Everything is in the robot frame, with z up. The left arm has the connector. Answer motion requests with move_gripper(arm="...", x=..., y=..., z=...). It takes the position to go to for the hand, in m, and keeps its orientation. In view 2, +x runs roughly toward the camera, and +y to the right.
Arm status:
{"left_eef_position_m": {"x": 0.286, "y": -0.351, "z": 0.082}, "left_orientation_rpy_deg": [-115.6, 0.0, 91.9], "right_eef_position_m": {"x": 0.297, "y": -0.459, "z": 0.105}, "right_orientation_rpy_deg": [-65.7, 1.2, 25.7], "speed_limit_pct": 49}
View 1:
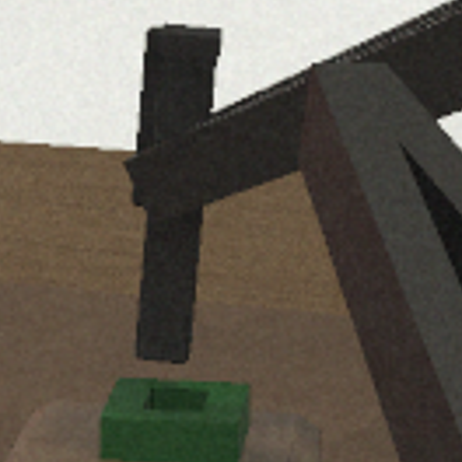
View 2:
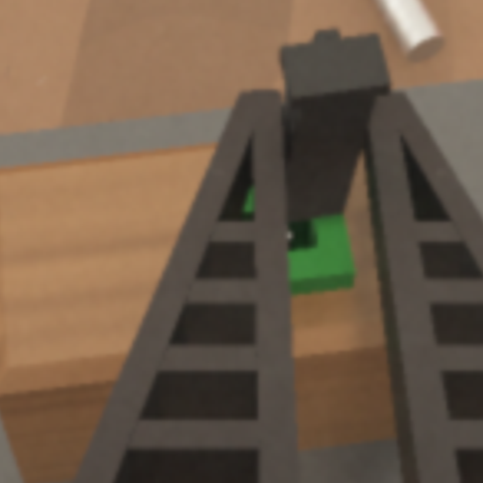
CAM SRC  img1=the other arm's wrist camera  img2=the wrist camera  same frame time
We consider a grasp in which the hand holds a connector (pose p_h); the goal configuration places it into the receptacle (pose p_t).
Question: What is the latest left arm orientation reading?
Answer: [-115.6, 0.0, 91.9]
